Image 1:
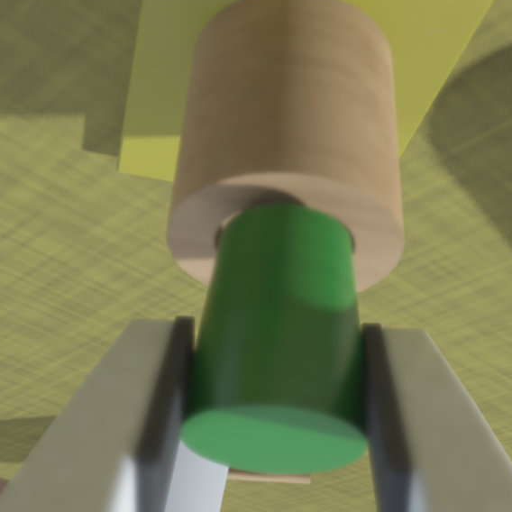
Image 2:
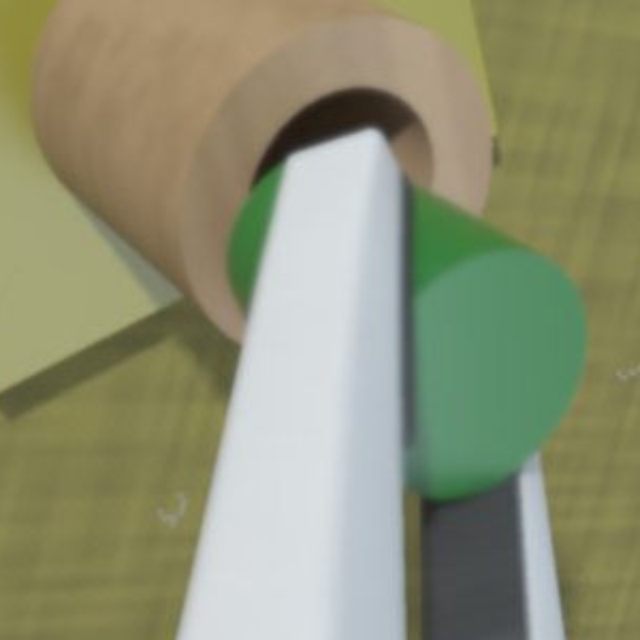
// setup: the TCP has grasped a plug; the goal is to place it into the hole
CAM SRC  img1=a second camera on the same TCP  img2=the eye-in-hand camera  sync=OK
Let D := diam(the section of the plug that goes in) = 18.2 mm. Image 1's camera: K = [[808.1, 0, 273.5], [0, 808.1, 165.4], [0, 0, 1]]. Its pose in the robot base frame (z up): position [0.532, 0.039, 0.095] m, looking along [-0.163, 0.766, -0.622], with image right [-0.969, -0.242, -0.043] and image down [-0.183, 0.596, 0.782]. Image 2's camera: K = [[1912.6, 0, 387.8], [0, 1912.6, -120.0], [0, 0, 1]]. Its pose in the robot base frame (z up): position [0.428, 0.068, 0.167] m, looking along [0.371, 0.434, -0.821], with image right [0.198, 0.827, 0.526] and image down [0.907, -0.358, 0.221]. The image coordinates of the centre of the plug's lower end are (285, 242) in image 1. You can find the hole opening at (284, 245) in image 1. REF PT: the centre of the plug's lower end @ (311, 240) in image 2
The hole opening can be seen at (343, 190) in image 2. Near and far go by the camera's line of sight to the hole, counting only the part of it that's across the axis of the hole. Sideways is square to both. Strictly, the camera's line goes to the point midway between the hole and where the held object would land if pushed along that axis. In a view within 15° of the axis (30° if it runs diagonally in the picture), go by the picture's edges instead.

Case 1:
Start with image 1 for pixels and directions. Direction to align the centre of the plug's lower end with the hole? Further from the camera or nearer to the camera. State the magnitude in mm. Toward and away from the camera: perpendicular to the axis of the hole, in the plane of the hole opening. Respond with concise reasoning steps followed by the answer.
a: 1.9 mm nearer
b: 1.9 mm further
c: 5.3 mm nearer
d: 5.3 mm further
Image 1: leading end at (285, 242), hole at (284, 245)
Image 2: leading end at (311, 240), hole at (343, 190)
Let g be the gap along the axis, d the offset away from image 1's camera, and s the offset to the right in image 1
s ≈ 0.2 mm
In image 1 it looks -0.4 mm out along the axis: 0.84 g + 0.54 d = -0.4
In image 2 it looks 4.9 mm across the axis (down is positive): -0.93 d - 0.37 s = 4.9
Solving: g = 3.0 mm, d = -5.3 mm
Answer: d

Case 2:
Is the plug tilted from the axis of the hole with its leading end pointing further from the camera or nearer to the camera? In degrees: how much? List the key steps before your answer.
If it were straight, the plug would be seen about 57° from end-on
It's seen about 57° from end-on
Its rear end leans 57 - 57 = 0°
Answer: 0°

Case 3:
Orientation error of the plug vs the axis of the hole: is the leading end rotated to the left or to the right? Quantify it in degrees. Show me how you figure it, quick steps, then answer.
Leading end at (285, 242)
20 mm back along its center line: (275, 399)
If it were straight, that would be at (279, 399)
The difference has a component of 3.7 px to the left
At about 9.37 px/mm, that's 3.7 / 9.37 = 0.4 mm
Its rear end leans asin(0.4 / 20) = 1° that way, so its leading end points to the right
Answer: right, 1°

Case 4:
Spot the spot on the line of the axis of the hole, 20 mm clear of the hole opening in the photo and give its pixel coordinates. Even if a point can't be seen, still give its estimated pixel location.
(278, 393)

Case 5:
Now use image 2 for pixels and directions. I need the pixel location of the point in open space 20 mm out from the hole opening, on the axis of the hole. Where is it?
(476, 282)

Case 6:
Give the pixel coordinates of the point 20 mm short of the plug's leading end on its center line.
(445, 346)

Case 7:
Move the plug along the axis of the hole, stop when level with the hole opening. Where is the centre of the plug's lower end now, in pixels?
(294, 227)

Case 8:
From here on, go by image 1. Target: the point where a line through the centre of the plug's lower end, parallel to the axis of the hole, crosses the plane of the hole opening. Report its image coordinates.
(286, 222)

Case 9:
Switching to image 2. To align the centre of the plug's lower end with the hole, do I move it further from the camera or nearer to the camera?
further

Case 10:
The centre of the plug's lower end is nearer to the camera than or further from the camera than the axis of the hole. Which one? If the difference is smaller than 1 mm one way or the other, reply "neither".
nearer
